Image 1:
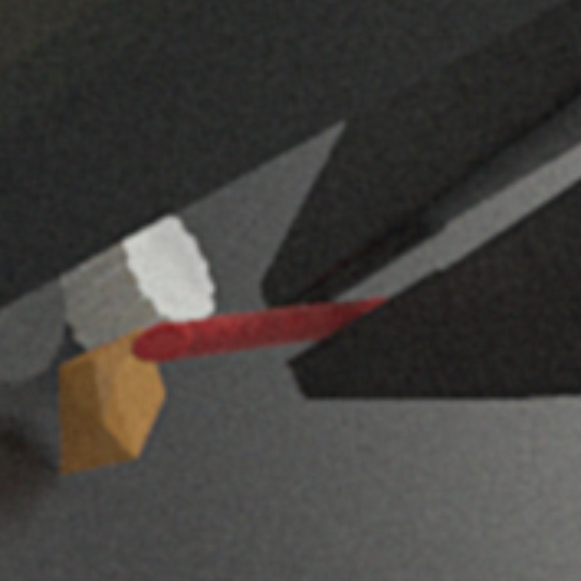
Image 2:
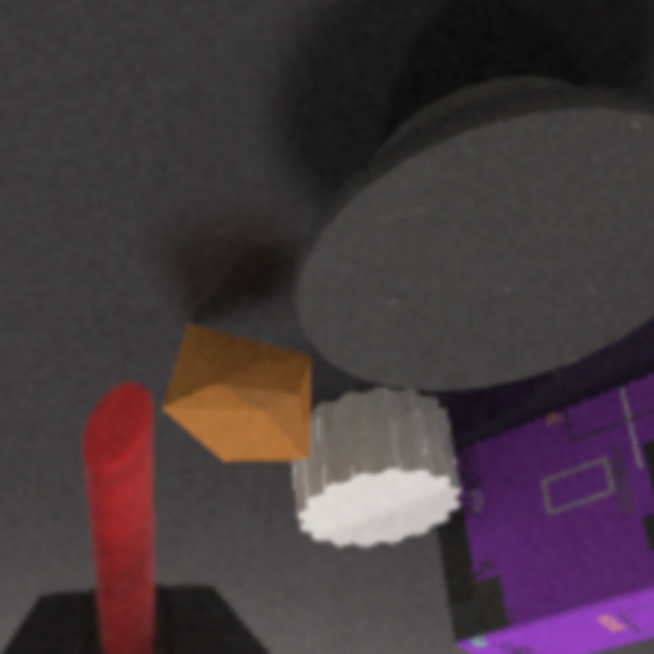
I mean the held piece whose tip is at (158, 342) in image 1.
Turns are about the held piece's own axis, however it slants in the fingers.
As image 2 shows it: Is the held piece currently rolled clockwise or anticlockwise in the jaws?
clockwise
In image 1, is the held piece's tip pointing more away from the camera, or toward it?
toward
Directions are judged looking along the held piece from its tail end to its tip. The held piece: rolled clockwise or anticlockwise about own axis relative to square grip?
anticlockwise
